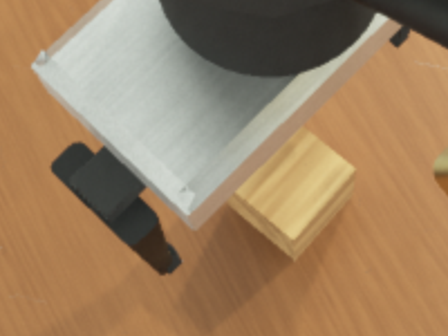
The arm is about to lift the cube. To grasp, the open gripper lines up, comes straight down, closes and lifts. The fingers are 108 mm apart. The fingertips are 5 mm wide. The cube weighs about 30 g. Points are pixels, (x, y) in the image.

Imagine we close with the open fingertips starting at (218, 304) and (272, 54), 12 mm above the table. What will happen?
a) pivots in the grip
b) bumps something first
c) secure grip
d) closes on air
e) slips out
e
